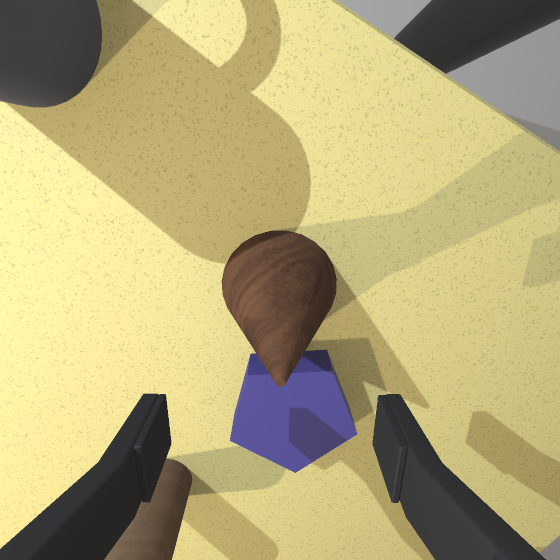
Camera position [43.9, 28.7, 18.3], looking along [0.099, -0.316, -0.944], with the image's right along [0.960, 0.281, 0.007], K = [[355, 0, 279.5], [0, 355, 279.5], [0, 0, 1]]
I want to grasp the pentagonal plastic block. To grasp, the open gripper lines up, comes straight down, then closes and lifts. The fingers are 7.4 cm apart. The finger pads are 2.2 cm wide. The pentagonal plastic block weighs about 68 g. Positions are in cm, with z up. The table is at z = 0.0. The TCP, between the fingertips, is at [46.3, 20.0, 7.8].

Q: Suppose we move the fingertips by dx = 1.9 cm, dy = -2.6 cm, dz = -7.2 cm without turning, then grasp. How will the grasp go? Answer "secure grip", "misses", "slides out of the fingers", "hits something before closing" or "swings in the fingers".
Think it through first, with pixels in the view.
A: Open fingertips: [230, 373] and [357, 374]
Their height above the table: 0.6 cm
Way in: clear.
The fingers overlap it by 1.6 cm from their tips.
Width at the pads: 5.8 cm
Once gripped, the pads press on it about 20° from head-on.
Weight: about 68 g
Center of mass: [291, 407], 2.1 cm horizontally from the middle of where it's gripped
The pads can hold that.
Answer: secure grip

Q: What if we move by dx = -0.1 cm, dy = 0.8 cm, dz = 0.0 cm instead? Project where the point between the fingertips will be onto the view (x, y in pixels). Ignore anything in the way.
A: [275, 400]

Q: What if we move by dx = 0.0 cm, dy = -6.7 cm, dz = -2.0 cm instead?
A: [233, 501]
